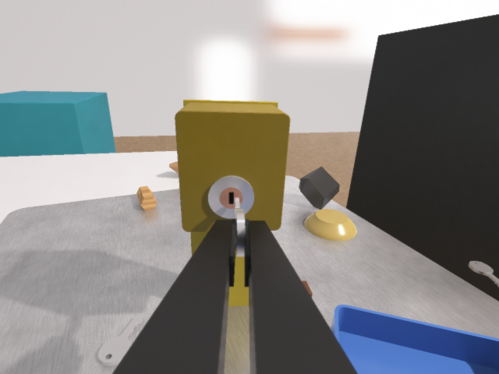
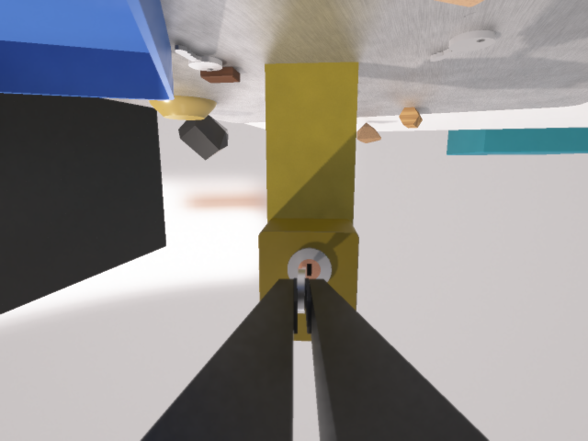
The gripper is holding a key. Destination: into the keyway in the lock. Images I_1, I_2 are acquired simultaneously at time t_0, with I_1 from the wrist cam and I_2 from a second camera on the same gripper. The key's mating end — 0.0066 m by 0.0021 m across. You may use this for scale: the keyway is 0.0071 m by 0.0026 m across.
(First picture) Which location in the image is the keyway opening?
[231, 198]
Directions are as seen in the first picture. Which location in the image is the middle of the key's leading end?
[236, 200]
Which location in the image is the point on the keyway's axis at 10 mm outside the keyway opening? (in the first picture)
[231, 206]
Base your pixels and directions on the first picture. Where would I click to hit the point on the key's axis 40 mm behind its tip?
[241, 246]
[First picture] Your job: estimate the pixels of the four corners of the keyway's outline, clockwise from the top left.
[228, 192], [233, 192], [233, 204], [228, 204]
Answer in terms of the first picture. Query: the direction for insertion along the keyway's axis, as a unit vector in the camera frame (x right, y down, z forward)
[-0.09, -0.38, 0.92]
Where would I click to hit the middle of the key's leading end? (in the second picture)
[304, 271]
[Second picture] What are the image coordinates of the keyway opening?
[309, 269]
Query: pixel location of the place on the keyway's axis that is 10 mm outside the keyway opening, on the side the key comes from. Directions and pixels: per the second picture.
[308, 276]
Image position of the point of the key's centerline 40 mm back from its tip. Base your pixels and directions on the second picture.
[300, 298]
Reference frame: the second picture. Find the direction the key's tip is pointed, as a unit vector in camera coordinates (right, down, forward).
[0.07, -0.14, 0.99]
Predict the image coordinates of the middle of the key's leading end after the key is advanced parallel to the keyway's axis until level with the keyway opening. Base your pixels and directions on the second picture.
[304, 269]
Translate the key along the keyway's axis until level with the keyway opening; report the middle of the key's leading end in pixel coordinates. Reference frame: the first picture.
[236, 198]
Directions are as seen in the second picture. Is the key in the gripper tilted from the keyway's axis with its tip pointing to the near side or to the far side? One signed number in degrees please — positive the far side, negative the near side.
+2
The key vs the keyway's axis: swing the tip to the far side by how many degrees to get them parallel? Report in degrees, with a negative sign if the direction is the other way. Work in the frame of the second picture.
-2
